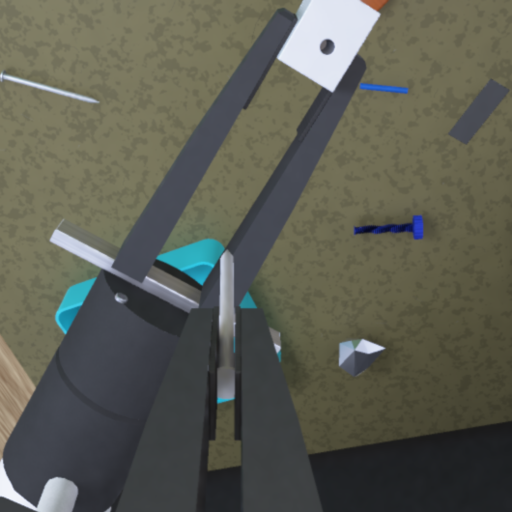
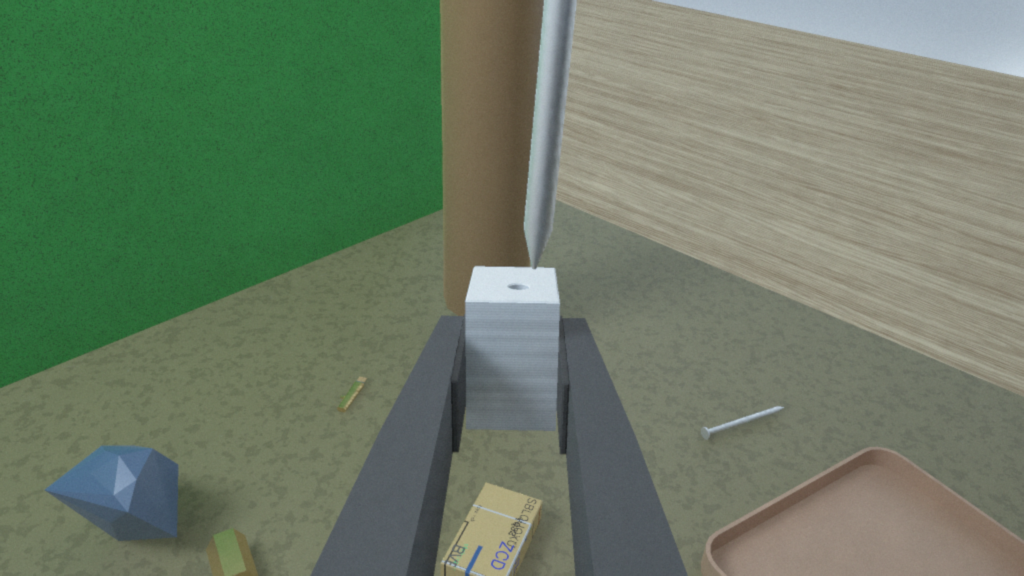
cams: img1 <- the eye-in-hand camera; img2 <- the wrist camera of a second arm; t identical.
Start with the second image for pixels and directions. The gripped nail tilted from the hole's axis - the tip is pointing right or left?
left
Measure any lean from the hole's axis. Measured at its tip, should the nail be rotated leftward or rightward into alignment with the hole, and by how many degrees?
Rightward, 4°
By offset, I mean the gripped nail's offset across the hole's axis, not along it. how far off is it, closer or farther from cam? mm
closer, 71.3 mm
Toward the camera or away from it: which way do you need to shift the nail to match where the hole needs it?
Away
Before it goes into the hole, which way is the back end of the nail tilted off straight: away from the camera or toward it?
The back end is tilted 6° toward the camera.
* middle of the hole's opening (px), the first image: (327, 47)
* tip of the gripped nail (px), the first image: (227, 250)
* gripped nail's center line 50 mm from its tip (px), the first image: (226, 331)
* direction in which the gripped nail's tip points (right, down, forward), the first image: [-0.02, -0.46, 0.89]
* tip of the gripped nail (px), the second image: (534, 268)
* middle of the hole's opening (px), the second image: (518, 286)
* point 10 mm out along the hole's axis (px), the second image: (519, 246)
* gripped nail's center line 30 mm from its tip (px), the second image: (555, 53)
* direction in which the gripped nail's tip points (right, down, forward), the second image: [-0.08, 0.92, 0.39]
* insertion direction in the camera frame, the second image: [-0.01, 0.96, 0.29]
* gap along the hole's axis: 24.8 mm
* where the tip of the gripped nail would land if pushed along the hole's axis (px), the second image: (530, 423)
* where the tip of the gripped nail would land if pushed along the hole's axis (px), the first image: (228, 228)
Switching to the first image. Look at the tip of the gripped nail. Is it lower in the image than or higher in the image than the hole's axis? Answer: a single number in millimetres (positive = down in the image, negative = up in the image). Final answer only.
62.9
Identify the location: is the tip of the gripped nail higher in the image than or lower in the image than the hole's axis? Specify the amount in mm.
lower, 62.9 mm
